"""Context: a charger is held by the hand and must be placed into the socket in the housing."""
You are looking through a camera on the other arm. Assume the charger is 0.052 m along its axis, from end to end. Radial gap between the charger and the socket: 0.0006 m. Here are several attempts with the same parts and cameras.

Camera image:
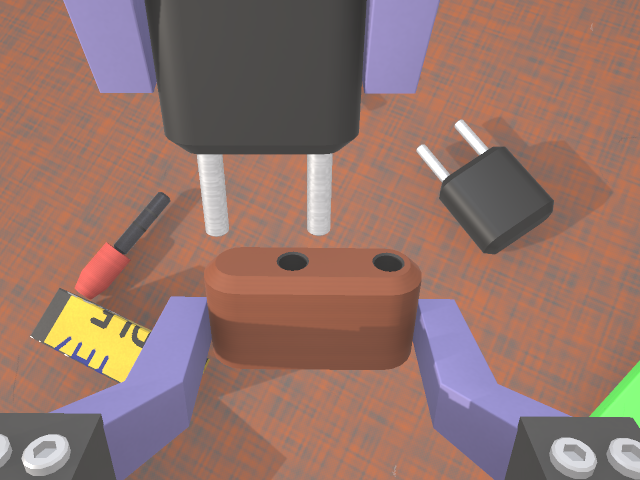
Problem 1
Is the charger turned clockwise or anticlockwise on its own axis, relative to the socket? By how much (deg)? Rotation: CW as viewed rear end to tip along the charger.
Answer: 2° anticlockwise
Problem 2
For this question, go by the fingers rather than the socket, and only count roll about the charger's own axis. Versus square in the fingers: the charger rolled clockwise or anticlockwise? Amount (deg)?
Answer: 0°
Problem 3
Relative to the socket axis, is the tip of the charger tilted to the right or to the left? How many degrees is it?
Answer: 0°
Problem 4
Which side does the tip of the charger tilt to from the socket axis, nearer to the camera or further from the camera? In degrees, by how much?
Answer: 0°
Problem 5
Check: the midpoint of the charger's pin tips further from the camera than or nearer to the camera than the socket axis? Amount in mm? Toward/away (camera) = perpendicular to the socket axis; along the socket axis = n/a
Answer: 1.0 mm nearer
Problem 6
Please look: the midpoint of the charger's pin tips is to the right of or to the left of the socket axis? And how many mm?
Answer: 14.0 mm left
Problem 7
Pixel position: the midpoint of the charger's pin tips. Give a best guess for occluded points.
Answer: (268,231)

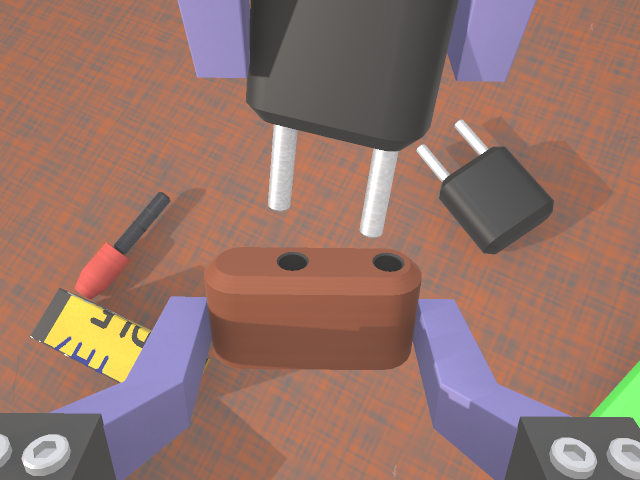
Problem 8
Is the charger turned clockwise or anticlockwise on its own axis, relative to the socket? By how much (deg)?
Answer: 22° clockwise
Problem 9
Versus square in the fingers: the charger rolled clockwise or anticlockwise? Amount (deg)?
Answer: 21° clockwise
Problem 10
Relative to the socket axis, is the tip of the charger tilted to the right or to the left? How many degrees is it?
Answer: 6° left
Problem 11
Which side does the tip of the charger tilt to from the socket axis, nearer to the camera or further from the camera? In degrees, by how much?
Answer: 4° nearer
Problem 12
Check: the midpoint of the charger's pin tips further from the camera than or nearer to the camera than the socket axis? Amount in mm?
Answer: 1.5 mm further
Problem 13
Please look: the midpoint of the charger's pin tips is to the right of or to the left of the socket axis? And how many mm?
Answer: 3.6 mm left
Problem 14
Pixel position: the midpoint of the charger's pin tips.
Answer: (323,220)

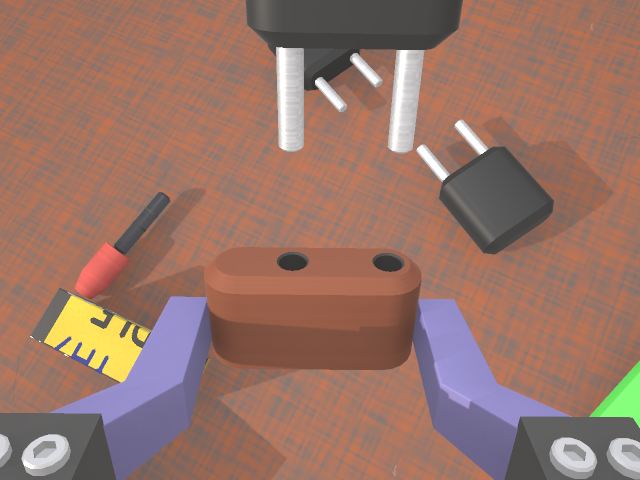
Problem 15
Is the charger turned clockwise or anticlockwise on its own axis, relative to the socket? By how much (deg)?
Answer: 0°
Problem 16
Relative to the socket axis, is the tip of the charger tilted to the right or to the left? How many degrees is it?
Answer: 0°
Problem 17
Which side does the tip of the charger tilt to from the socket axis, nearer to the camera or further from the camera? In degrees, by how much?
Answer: 0°
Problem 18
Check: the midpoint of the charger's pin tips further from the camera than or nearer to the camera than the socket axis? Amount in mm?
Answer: 0.3 mm further
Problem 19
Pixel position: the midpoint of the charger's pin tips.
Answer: (345,148)

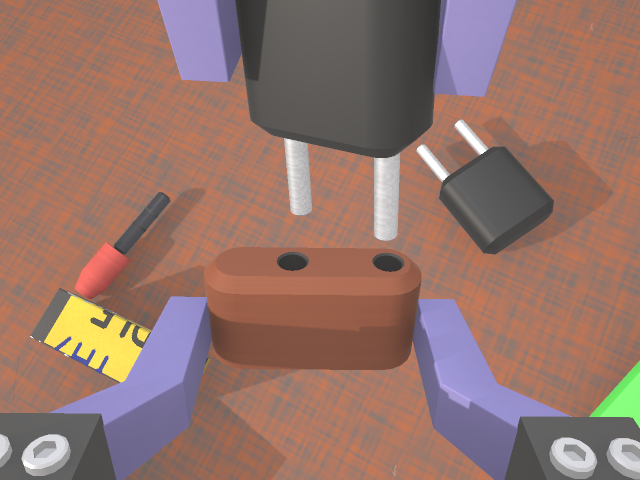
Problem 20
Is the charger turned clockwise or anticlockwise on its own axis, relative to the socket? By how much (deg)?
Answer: 33° clockwise
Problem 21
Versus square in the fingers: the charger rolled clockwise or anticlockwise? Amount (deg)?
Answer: 26° clockwise
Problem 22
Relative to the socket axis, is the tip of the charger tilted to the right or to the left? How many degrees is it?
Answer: 4° right
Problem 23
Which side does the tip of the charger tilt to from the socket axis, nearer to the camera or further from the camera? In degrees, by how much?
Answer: 0°
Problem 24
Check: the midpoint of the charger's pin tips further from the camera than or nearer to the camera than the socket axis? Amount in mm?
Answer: 2.3 mm further
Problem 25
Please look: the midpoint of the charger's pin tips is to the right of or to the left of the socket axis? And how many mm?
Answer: 0.1 mm left
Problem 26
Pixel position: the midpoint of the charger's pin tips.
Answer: (341,223)

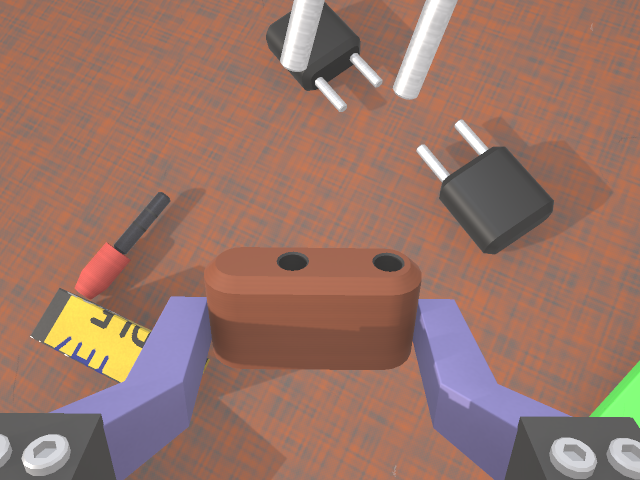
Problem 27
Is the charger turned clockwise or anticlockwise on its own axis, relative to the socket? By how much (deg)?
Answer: 2° anticlockwise
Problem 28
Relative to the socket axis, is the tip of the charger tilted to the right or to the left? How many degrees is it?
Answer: 15° left
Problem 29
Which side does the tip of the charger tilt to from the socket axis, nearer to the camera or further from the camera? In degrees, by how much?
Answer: 6° further
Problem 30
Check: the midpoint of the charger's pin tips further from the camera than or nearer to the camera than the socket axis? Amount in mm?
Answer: 0.5 mm further
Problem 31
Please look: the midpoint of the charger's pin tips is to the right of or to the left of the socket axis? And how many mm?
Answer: 0.1 mm right
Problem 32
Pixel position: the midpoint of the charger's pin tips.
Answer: (349,81)
